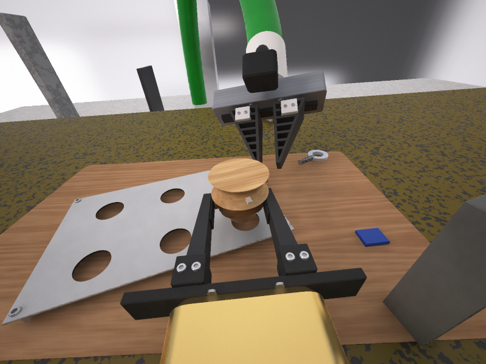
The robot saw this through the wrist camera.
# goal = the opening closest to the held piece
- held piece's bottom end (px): (241,212)
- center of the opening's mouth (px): (245,219)
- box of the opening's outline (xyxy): [231, 210, 259, 230]
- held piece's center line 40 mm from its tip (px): (238,177)
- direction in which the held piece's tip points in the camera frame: [0.05, 0.81, 0.58]
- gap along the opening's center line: 10.1 mm
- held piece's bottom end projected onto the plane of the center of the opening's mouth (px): (242,220)
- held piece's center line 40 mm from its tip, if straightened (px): (238,177)
